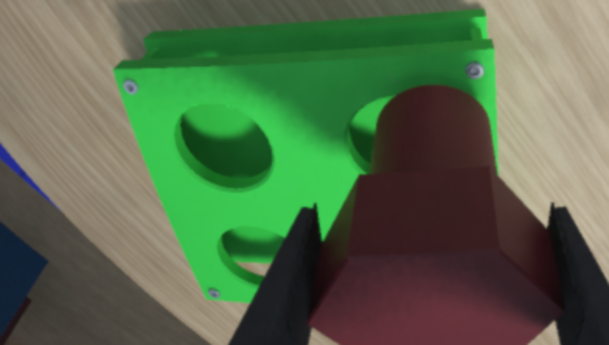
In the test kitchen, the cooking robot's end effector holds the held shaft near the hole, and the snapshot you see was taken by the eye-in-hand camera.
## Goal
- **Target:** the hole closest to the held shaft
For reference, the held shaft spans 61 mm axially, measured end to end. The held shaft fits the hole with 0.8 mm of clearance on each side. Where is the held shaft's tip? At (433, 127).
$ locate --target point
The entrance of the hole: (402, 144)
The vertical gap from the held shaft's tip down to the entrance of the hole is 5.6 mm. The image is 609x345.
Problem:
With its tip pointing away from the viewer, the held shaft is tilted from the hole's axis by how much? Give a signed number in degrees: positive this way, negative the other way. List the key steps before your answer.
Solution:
Tip at (433, 127)
50 mm back along its center line: (434, 278)
If it were straight, that would be at (434, 267)
The difference has a component of 12.0 px away from the viewer
At about 3.22 px/mm, that's 12.0 / 3.22 = 3.7 mm
Its tail end leans asin(3.7 / 50) = 4° that way, so its tip points toward the viewer
Final answer: -4
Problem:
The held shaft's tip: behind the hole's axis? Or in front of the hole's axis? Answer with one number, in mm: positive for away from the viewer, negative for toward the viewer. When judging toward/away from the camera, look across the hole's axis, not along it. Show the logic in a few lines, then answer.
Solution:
Tip at (433, 127), hole at (402, 144)
Gap along the axis ≈ 5.6 mm
Pushed straight in, it lands at (433, 116)
Its miss has a component of 29.4 px toward the viewer
Scale that way ≈ 2.92 px/mm
Offset = 29.4 / 2.92 = 10.1 mm
Final answer: -10.1
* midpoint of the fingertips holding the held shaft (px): (433, 235)
